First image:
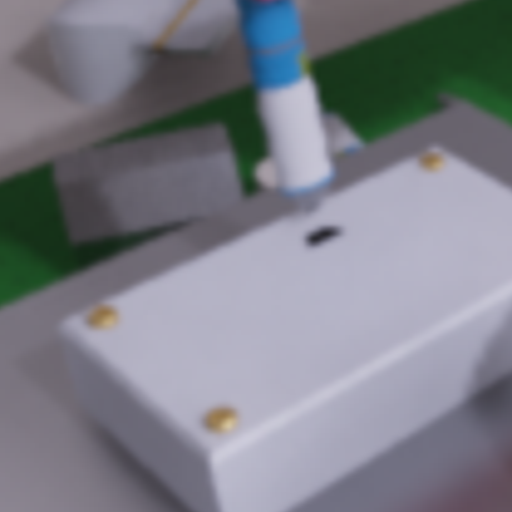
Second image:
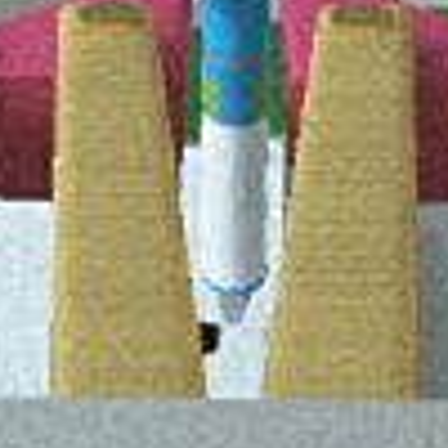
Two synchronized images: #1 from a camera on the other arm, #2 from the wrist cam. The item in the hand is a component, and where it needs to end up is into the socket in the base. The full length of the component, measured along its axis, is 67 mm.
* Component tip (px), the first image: [311, 210]
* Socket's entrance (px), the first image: [321, 235]
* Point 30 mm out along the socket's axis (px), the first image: [298, 85]
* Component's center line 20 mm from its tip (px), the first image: [288, 108]
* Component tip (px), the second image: [234, 318]
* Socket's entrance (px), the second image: [201, 338]
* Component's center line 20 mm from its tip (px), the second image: [235, 151]
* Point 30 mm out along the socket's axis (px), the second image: [169, 89]
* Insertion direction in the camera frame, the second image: [0.11, 0.94, 0.32]
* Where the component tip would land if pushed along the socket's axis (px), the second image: [237, 341]
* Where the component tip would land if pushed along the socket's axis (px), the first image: [314, 224]

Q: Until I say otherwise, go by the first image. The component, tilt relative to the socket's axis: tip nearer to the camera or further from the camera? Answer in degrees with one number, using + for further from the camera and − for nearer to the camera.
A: -5

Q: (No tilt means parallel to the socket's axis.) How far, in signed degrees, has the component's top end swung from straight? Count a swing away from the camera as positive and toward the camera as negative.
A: +5°

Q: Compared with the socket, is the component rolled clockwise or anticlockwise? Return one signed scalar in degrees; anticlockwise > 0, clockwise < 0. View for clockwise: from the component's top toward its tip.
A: 1

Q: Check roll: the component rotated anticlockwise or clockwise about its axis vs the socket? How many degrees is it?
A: 1 degree anticlockwise

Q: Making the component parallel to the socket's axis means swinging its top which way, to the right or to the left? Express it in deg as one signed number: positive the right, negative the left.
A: 3

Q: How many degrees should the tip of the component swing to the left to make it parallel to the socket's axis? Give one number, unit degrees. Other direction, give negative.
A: 3

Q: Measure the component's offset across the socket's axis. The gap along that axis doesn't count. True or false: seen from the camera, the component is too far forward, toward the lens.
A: False
